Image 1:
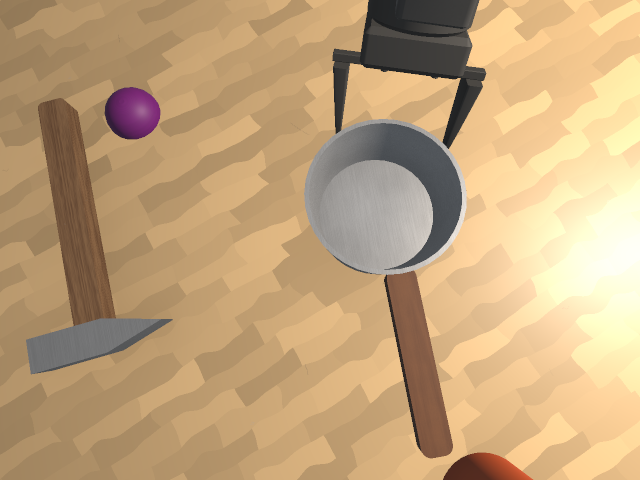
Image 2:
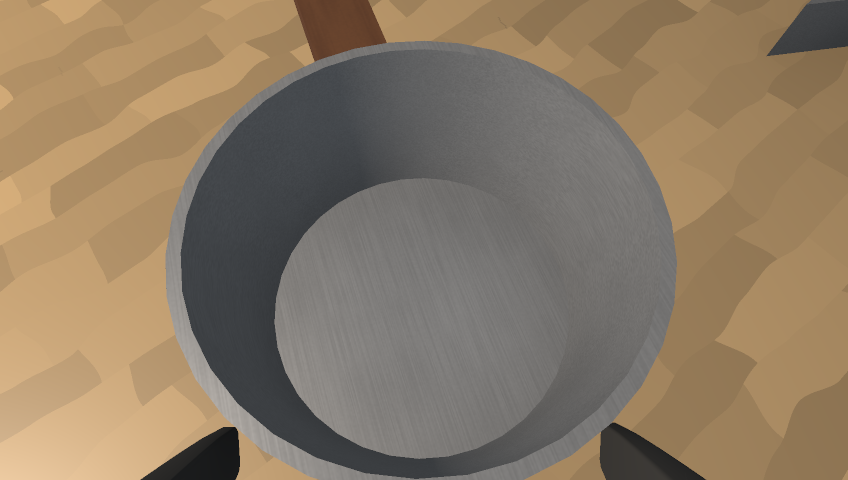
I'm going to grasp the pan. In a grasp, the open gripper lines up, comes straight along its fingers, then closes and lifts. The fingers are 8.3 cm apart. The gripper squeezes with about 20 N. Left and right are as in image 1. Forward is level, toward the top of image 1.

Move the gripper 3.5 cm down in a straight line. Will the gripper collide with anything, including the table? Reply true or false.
false
